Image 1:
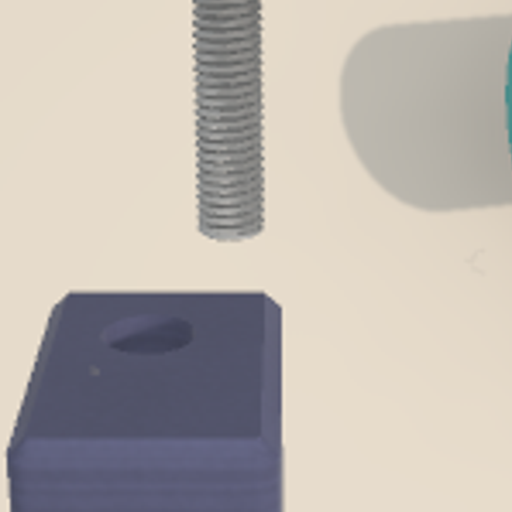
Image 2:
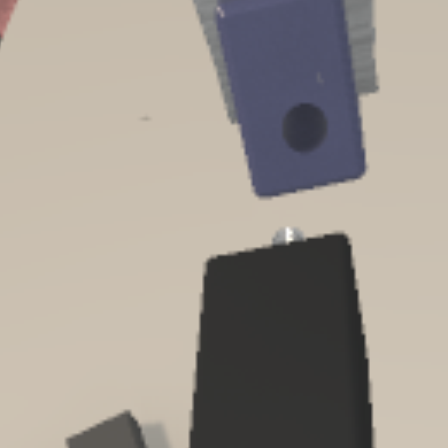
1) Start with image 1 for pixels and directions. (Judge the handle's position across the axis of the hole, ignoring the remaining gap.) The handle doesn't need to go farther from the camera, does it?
No, it doesn't.
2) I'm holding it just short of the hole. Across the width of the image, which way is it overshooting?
To the right.
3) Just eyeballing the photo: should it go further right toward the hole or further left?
It should go further left.
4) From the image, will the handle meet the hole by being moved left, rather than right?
Yes
